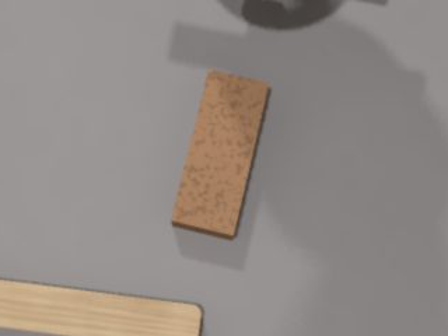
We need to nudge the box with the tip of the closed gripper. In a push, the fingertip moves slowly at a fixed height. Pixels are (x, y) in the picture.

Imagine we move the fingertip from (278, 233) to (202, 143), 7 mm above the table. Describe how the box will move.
It slides, and turns clockwise by about 35° (seen from above).
